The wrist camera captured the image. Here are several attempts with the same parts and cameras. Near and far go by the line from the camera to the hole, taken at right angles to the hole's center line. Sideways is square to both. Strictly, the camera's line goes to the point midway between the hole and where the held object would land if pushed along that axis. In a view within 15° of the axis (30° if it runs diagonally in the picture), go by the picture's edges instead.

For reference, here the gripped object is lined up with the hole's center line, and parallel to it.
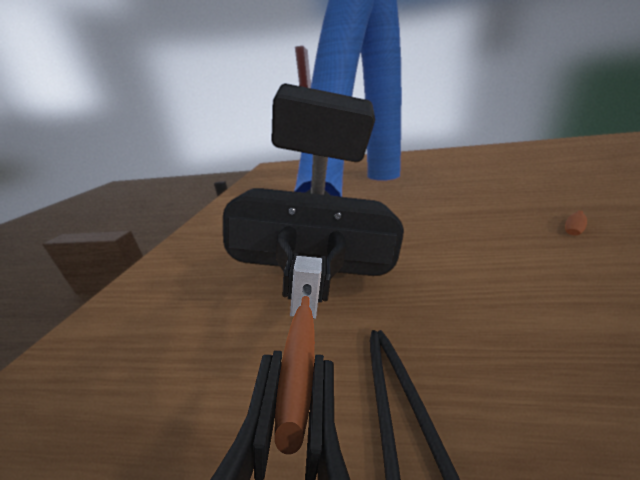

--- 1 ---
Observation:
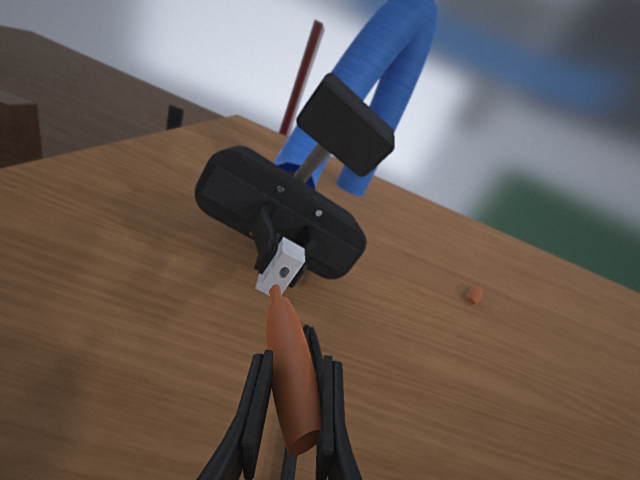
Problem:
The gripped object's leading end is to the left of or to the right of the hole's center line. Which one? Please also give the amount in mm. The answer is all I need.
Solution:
3.5 mm left
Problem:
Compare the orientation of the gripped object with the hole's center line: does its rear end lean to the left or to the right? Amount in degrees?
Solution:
12 degrees right
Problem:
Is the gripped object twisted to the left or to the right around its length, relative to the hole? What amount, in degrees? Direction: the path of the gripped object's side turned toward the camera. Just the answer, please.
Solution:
3 degrees right
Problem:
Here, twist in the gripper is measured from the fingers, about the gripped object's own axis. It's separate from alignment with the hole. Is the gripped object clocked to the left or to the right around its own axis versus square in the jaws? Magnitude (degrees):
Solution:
32 degrees right
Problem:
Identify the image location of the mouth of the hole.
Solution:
[283, 272]

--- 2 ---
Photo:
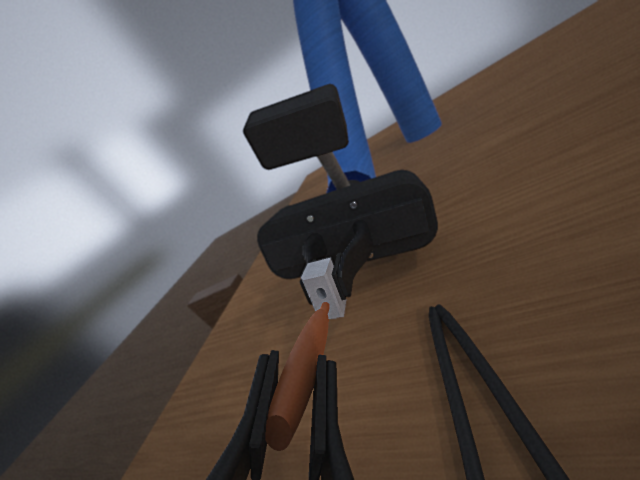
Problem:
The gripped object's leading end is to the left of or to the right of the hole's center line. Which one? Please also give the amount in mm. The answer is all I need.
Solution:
3.6 mm right
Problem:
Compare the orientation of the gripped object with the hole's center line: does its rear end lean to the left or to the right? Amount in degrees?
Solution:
3 degrees left
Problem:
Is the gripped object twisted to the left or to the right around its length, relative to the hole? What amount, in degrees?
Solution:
26 degrees right
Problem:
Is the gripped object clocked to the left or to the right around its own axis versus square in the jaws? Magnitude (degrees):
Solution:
1 degree right
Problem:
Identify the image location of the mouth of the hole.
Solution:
[321, 293]

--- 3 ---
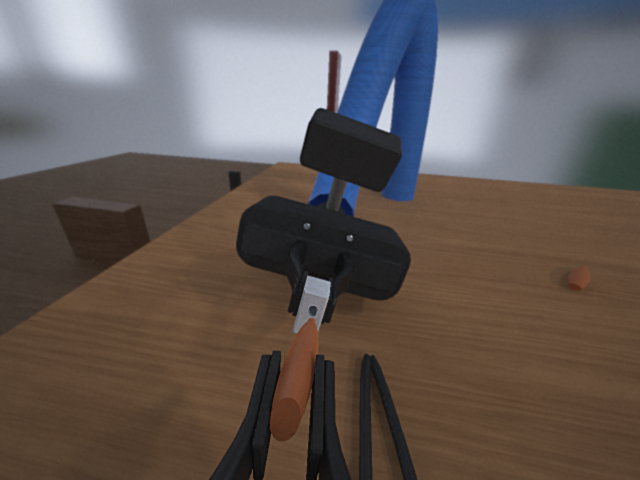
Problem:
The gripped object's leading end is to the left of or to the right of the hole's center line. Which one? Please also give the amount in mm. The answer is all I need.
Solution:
0.3 mm right
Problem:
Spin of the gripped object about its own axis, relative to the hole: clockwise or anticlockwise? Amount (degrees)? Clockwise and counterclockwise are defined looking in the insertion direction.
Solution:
0 degrees
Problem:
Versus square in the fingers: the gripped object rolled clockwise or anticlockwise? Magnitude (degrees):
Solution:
10 degrees clockwise
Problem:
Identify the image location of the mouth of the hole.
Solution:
[312, 311]

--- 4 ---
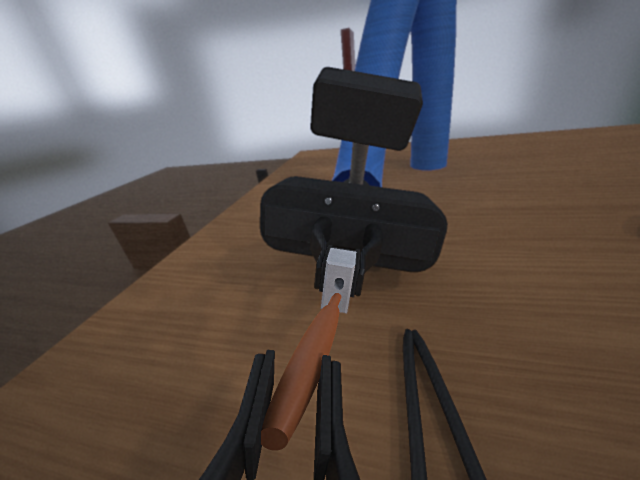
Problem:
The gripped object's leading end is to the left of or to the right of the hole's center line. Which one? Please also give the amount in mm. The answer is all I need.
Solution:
0.1 mm left
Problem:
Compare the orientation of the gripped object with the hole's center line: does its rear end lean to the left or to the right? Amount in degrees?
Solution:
9 degrees left
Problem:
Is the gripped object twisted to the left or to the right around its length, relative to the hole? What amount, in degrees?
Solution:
27 degrees right
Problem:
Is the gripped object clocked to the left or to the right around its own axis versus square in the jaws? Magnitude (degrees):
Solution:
26 degrees right
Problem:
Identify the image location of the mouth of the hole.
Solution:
[339, 283]

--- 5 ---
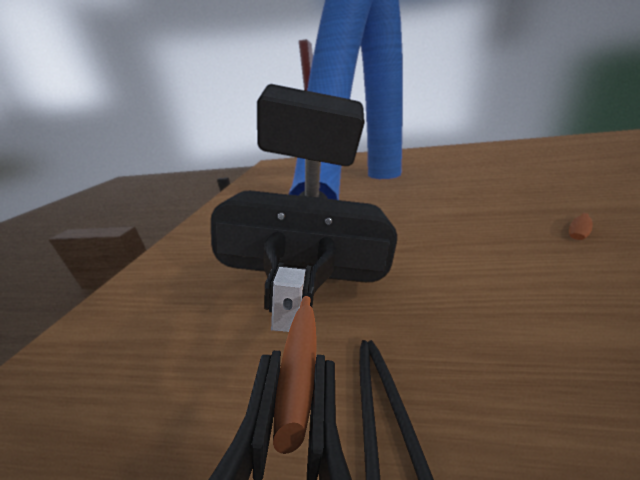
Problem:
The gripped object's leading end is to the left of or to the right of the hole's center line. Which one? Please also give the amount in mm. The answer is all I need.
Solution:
7.6 mm right
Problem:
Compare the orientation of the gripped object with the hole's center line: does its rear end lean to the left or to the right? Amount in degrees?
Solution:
1 degree right
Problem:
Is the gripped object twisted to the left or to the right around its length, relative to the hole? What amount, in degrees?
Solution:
17 degrees right
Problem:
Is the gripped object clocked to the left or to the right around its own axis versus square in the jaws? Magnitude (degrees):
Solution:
17 degrees right
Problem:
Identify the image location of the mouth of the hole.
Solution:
[287, 304]

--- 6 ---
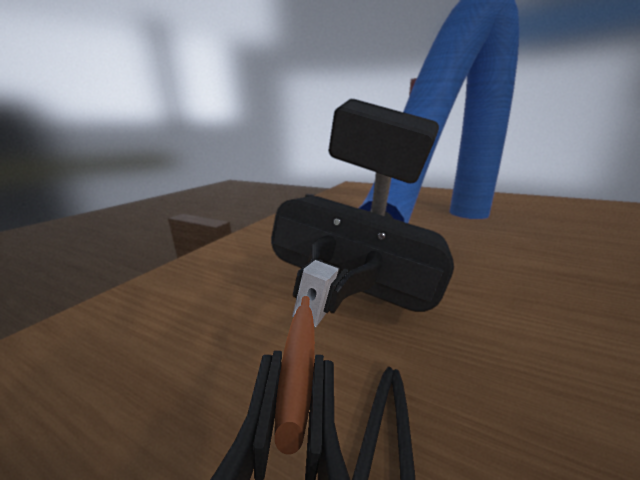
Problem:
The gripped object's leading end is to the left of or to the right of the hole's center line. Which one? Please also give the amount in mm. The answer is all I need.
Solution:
0.1 mm right
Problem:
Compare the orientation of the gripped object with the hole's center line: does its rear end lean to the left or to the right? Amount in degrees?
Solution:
19 degrees right
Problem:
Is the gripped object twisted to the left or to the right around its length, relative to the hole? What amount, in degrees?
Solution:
7 degrees left
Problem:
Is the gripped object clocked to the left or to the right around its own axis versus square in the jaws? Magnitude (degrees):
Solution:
0 degrees
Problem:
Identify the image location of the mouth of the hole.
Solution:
[311, 294]

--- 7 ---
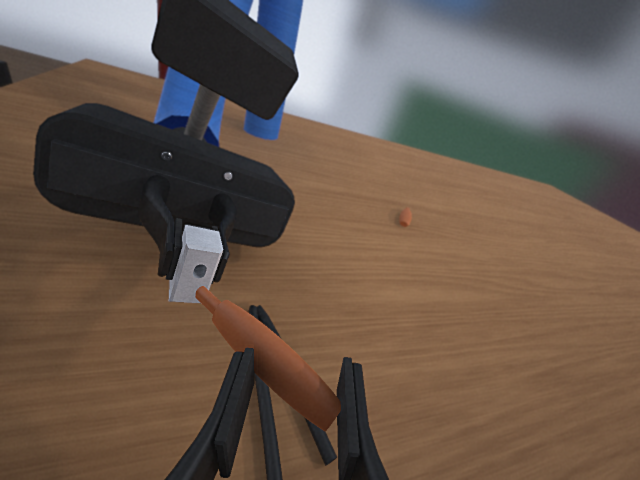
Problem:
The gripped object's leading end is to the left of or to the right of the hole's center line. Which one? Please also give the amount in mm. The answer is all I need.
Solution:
0.6 mm left
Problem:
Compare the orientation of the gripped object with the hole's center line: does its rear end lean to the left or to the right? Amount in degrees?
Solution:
32 degrees right
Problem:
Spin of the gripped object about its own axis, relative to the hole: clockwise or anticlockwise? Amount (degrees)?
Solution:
11 degrees anticlockwise
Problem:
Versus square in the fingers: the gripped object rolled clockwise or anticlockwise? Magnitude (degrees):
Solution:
25 degrees clockwise
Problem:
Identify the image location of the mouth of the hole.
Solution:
[199, 271]
